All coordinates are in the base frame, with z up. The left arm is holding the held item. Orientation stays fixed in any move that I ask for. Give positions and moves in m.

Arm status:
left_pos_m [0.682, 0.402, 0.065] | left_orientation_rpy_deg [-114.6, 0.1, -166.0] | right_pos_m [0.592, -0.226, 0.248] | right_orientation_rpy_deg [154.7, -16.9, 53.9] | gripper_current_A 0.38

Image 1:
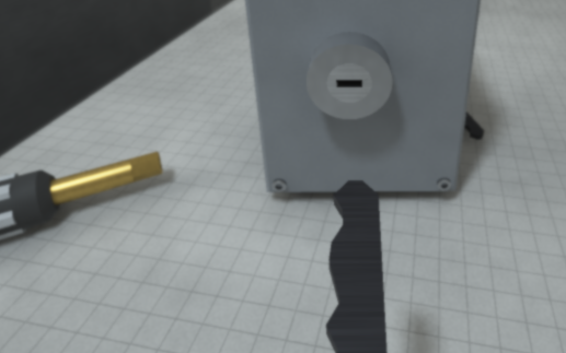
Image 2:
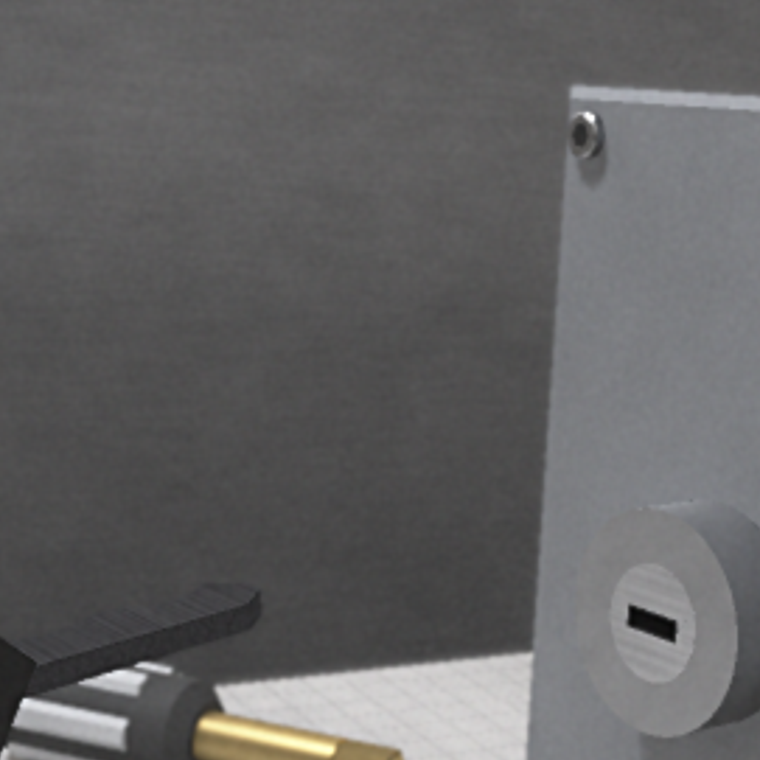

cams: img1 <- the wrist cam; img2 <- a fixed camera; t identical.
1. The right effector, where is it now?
[0.592, -0.226, 0.248]
